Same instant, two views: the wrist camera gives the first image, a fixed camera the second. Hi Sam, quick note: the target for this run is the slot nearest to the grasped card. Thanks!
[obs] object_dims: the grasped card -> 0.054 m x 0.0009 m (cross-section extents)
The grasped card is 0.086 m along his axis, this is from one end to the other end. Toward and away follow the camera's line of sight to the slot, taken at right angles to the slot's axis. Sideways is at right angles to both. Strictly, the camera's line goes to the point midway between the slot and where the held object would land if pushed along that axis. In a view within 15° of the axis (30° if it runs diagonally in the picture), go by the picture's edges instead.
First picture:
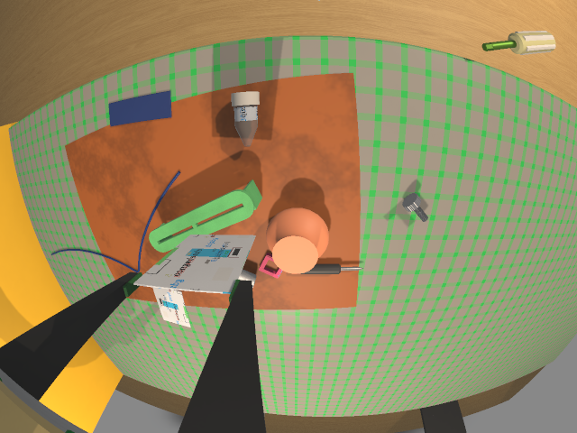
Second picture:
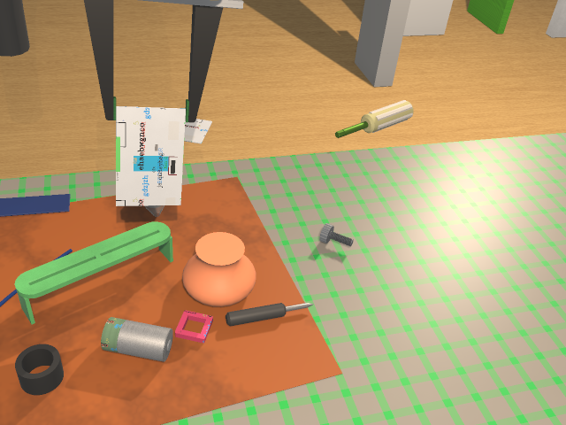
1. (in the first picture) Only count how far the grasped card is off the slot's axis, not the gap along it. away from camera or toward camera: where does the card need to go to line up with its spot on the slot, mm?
away from camera, 12.5 mm
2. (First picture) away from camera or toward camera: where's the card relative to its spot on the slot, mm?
toward camera, 12.5 mm
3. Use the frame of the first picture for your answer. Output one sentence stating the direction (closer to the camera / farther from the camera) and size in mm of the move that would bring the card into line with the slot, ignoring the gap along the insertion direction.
Move it 12.5 mm farther from the camera.
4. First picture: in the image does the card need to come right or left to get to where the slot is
left
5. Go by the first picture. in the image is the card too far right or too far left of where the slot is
too far right
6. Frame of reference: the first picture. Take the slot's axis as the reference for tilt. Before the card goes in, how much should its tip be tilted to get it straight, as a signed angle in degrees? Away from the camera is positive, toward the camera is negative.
-13°
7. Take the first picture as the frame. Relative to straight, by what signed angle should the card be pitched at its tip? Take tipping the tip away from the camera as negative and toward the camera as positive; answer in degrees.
+13°
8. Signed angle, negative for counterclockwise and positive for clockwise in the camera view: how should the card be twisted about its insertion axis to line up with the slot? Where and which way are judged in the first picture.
-24°
